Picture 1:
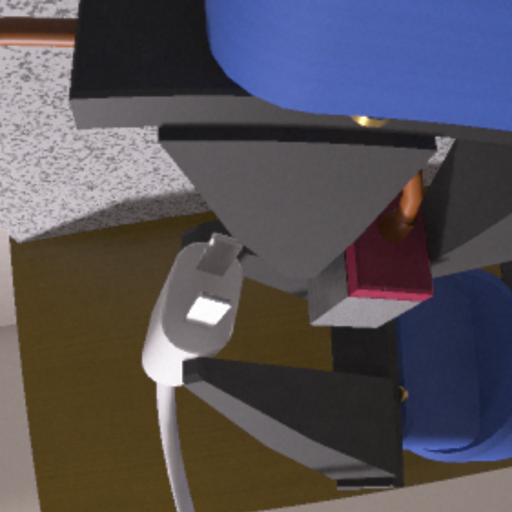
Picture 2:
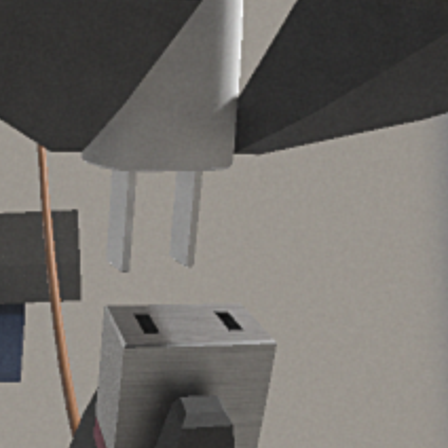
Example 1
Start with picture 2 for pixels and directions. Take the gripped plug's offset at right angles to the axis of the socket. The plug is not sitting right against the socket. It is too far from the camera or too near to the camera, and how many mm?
Too far from the camera, by 23.4 mm.
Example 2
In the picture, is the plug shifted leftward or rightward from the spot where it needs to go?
It's shifted leftward.
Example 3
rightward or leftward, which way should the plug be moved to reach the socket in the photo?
rightward
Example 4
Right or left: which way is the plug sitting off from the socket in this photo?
left
